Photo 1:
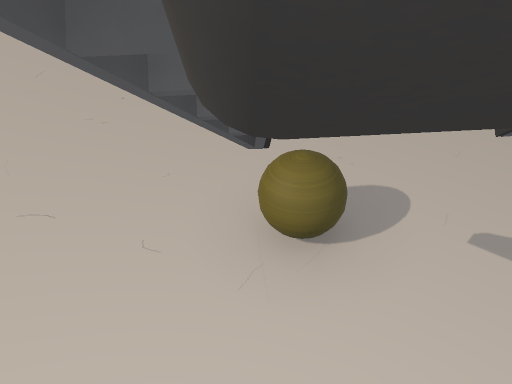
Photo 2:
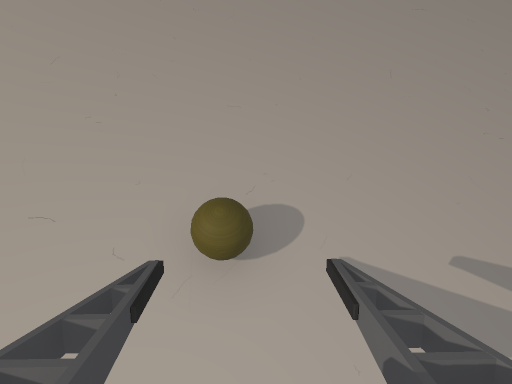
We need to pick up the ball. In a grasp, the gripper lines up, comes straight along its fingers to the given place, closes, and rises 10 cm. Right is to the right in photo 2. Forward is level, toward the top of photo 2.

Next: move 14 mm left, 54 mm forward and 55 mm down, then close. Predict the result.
It's held firmly, and lifts cleanly.
